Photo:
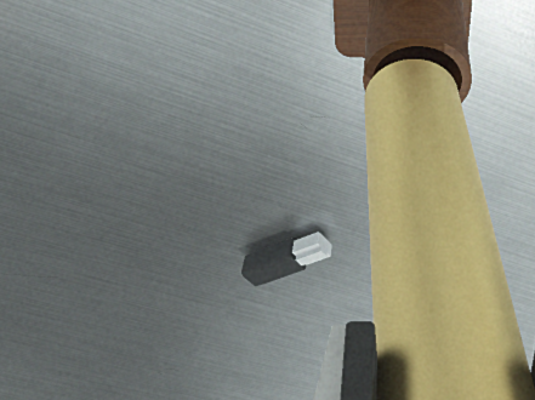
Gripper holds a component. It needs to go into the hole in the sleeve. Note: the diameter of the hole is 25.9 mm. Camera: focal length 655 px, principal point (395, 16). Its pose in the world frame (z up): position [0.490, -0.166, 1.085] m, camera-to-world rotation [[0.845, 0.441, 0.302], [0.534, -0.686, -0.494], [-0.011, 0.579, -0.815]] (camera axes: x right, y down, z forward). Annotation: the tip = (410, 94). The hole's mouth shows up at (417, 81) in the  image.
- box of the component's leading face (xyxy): [371, 61, 449, 125]
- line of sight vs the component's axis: 36°
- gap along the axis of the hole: 10.0 mm
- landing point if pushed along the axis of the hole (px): (410, 71)
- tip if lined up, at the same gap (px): (417, 105)

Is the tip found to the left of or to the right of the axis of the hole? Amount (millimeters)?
left, 1.9 mm

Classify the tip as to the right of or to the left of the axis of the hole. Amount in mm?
left, 1.9 mm

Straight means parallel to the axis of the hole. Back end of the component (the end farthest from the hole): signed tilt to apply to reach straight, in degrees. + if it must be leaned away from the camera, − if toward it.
7°

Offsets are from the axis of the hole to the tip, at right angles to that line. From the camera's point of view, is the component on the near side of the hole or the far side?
The near side.

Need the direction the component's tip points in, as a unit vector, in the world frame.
[0.00, -0.14, -0.99]

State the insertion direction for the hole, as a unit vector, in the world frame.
[0.00, 0.00, -1.00]

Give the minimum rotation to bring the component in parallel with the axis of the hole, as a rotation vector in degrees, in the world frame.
[8, 0, 0]

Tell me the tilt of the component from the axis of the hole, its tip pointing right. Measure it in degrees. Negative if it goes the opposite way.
-5

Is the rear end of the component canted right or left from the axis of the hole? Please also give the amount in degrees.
right, 5°

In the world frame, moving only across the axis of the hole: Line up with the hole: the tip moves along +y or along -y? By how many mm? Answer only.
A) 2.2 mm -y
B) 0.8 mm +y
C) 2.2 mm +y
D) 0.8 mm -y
A
